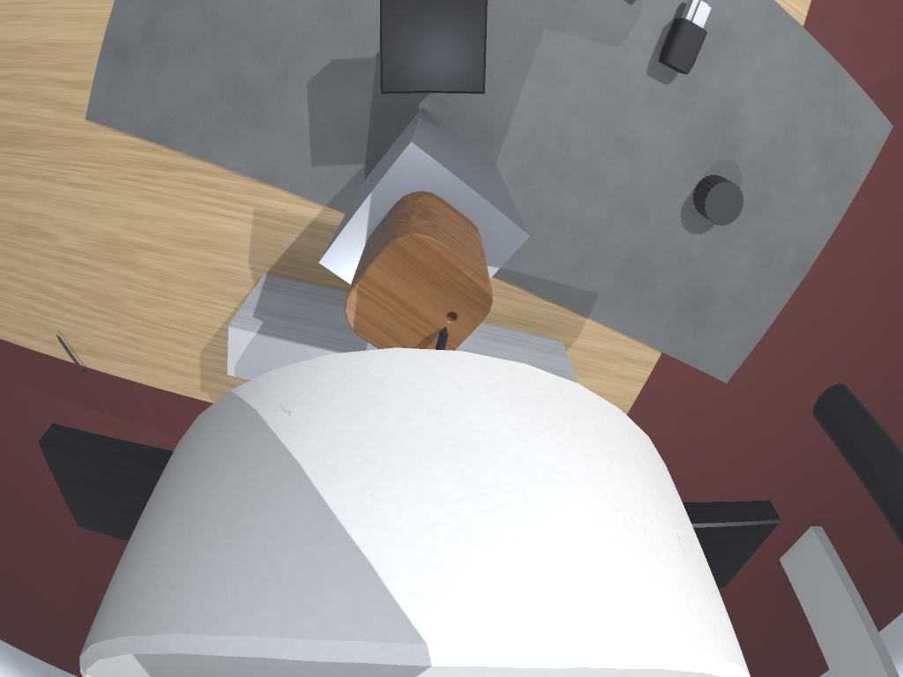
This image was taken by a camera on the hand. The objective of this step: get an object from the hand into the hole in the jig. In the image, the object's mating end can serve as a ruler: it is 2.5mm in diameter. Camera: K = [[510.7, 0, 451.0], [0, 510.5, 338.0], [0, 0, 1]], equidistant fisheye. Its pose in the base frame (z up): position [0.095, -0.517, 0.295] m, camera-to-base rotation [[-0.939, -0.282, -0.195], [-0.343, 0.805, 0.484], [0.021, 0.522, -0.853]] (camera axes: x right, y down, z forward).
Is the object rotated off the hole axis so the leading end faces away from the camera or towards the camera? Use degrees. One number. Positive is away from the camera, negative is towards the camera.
-4

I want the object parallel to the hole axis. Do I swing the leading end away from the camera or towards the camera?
away

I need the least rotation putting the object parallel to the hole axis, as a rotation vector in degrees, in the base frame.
[7, -7, 0]

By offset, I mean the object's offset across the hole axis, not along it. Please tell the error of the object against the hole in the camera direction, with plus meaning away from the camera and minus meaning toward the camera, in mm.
+2 mm

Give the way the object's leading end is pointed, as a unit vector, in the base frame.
[-0.12, -0.12, -0.99]

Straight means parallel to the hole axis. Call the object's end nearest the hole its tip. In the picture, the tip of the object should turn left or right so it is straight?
left

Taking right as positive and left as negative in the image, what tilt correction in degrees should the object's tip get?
-9°
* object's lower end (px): (445, 327)
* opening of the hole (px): (451, 317)
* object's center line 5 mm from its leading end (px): (442, 337)
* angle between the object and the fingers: 10°
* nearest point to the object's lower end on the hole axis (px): (451, 319)
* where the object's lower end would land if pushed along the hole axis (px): (445, 325)
